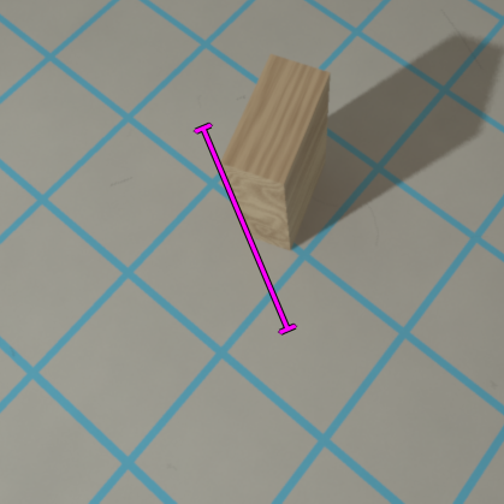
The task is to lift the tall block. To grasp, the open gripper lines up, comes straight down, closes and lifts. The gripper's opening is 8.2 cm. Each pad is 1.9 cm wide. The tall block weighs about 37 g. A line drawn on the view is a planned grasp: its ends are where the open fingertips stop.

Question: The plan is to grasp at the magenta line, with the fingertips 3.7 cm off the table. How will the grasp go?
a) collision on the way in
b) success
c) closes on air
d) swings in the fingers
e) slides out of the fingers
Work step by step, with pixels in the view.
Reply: Open fingertips: [203, 128] and [287, 329]
Way in: clear.
The fingers overlap it by 3.1 cm from their tips.
They meet a corner or a slope.
That's too steep for friction to hold.
Answer: e
